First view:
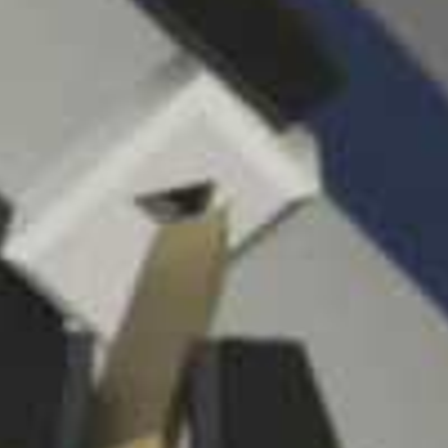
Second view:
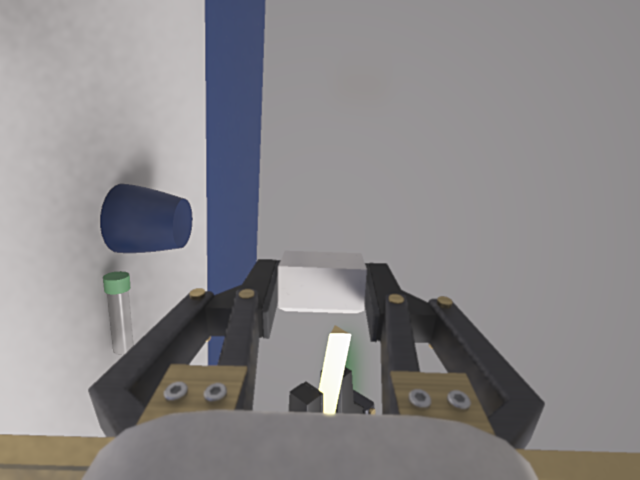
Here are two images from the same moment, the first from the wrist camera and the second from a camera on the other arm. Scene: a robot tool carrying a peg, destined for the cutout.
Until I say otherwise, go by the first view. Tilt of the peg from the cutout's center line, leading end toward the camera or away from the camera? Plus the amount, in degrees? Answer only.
Toward, 4.1°

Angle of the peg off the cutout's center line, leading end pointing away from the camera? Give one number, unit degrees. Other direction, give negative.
-4.1

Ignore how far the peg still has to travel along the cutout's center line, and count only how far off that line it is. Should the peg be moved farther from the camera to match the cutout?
Yes

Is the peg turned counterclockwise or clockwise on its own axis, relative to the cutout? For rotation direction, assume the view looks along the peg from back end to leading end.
Counterclockwise

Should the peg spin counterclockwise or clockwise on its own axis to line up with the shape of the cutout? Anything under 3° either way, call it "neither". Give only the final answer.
Clockwise

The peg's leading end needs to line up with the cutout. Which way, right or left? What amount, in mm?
Left, 2.7 mm

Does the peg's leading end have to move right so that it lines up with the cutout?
No

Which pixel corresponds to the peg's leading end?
(203, 237)

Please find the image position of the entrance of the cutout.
(179, 212)

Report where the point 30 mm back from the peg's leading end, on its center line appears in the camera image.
(149, 407)

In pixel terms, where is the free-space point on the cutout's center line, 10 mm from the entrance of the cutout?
(176, 251)

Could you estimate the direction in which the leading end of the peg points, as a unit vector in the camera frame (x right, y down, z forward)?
[0.17, -0.46, 0.87]

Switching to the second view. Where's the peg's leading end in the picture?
(338, 330)

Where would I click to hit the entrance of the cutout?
(330, 303)

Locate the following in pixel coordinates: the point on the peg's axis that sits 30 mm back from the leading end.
(326, 394)

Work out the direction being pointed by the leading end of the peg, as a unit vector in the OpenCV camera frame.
[0.17, -0.96, -0.21]

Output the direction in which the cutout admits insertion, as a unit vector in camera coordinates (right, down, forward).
[0.04, -0.97, -0.26]

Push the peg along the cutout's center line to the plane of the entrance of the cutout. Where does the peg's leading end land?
(339, 304)

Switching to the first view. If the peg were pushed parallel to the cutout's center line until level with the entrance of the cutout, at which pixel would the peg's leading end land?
(205, 190)

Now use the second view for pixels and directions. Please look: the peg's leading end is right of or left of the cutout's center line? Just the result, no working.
Right
